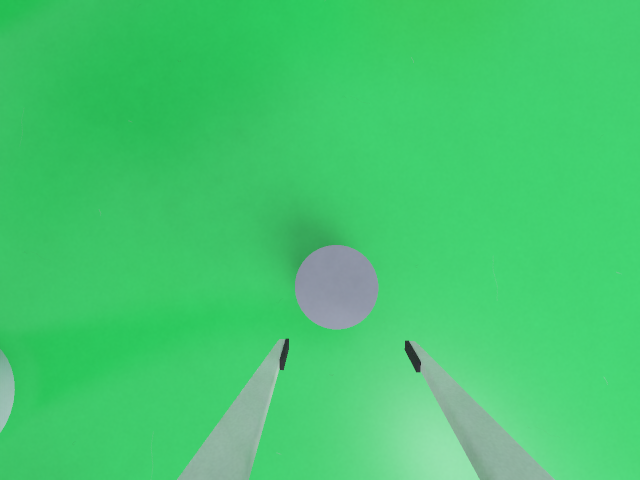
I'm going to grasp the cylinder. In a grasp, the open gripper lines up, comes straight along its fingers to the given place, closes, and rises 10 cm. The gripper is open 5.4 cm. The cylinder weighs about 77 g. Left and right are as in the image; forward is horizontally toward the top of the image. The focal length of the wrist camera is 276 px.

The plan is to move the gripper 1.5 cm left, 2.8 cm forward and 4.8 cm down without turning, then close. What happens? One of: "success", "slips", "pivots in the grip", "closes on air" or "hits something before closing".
hits something before closing
